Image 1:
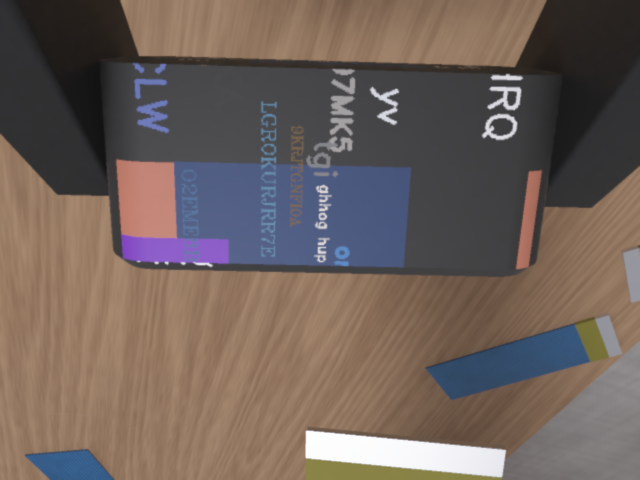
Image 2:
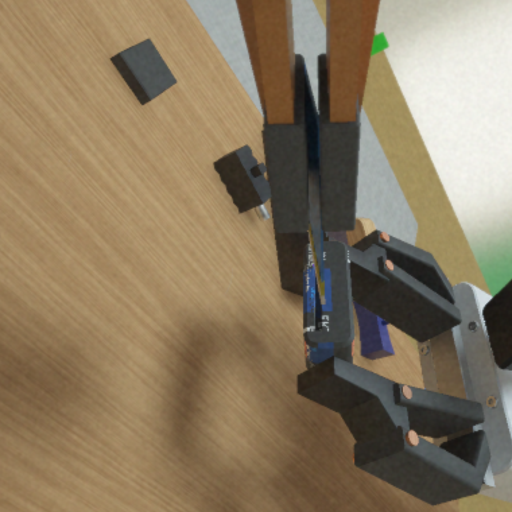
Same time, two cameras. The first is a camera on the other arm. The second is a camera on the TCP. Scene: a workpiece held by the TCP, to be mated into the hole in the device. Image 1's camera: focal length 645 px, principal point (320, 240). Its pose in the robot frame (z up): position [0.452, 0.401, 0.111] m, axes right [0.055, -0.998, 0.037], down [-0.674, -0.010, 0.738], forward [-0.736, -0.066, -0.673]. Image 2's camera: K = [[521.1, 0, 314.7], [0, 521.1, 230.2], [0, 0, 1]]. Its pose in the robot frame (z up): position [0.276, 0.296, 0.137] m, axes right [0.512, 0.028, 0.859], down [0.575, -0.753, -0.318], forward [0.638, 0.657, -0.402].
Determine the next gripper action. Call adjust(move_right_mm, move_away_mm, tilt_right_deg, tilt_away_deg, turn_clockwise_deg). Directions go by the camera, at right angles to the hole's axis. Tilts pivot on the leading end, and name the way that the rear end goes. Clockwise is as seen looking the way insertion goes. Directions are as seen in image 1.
adjust(-8.0, -1.2, 0, 0, 8)

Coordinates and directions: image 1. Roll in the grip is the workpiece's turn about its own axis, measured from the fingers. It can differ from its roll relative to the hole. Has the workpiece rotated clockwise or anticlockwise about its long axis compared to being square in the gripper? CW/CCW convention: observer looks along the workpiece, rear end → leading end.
anticlockwise
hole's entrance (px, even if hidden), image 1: (349, 242)
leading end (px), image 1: (404, 438)
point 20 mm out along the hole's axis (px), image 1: (342, 396)
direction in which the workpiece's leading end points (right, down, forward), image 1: [0.03, -0.95, -0.31]
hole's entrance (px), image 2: (317, 295)
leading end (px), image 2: (316, 267)
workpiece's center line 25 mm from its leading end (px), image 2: (314, 206)
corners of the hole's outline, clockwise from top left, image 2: (314, 264), (320, 264), (321, 329), (315, 330)
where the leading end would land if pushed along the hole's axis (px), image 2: (317, 316)
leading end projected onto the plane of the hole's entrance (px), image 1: (420, 243)
